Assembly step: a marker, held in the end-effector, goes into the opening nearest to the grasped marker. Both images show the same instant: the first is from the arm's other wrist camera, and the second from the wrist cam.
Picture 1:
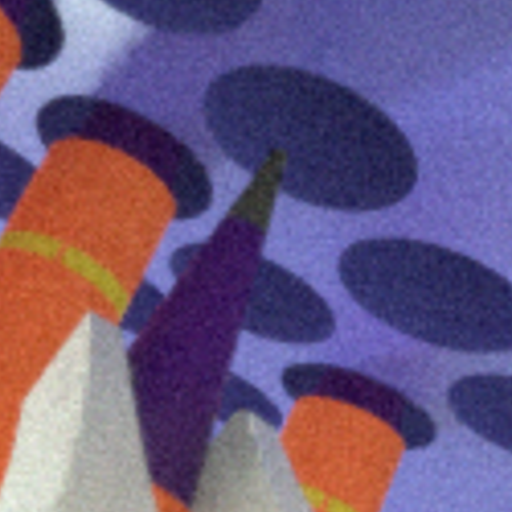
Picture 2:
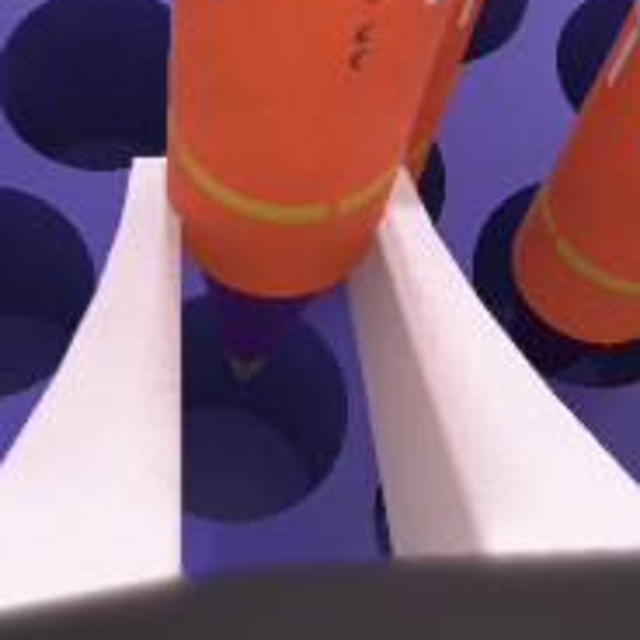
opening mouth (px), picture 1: (307, 142)
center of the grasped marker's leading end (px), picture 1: (280, 152)
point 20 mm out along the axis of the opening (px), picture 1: (228, 307)
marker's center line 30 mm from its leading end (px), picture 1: (158, 405)
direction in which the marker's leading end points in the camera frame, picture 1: [0.43, -0.83, 0.35]
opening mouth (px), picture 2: (230, 403)
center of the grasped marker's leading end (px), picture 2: (243, 373)
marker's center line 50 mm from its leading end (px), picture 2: (286, 124)
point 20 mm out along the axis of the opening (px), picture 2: (242, 327)
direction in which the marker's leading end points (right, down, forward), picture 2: [-0.03, 0.48, 0.87]
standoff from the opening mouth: 1.1 mm
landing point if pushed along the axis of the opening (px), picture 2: (243, 377)
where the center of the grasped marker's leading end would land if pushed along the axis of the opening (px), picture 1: (284, 144)
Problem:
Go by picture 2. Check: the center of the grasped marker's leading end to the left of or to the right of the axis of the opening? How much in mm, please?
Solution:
right, 0.8 mm
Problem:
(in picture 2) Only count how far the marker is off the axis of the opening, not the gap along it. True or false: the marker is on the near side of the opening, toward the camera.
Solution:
False
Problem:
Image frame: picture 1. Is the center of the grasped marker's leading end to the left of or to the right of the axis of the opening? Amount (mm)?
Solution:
left, 2.0 mm
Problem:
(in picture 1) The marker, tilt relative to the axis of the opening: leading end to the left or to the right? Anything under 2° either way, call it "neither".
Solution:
neither
